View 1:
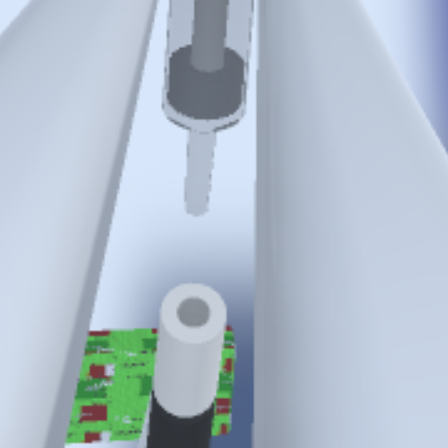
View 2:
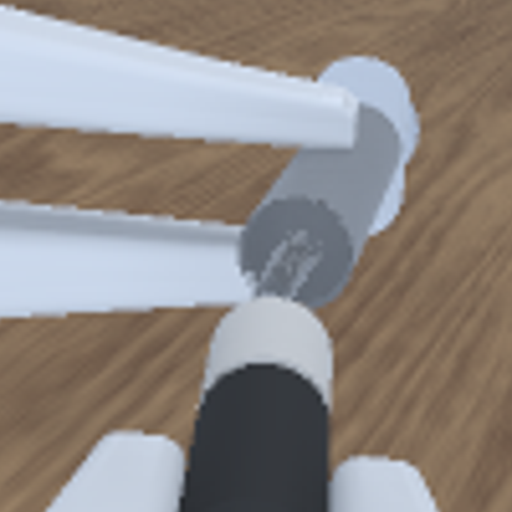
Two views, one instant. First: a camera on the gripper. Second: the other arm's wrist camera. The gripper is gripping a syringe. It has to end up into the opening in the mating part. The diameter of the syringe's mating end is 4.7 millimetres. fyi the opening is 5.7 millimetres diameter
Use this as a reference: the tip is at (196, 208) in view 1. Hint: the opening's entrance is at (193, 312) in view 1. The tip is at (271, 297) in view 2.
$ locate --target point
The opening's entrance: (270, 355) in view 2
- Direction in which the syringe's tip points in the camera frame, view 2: [-0.13, 0.11, -0.98]
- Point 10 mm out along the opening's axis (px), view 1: (199, 264)
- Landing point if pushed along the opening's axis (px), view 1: (184, 314)
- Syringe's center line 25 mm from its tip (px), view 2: (304, 239)
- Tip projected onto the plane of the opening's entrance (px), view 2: (263, 371)
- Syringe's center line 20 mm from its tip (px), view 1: (204, 93)
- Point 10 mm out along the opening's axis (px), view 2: (274, 320)
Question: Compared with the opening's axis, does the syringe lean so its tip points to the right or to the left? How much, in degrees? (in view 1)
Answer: Right, 2.1°
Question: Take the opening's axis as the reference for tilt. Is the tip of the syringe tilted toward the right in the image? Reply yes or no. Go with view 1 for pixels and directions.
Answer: yes
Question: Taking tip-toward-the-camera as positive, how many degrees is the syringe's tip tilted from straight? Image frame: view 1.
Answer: 6.9 degrees
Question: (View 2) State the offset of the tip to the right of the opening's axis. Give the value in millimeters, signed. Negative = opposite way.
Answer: -0.6
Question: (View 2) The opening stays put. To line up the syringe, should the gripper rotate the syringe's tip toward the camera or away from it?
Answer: Rotate the tip 1.8° away from the camera.
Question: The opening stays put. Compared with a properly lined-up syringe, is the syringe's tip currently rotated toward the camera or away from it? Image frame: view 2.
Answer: The tip is rotated 1.8° toward the camera.
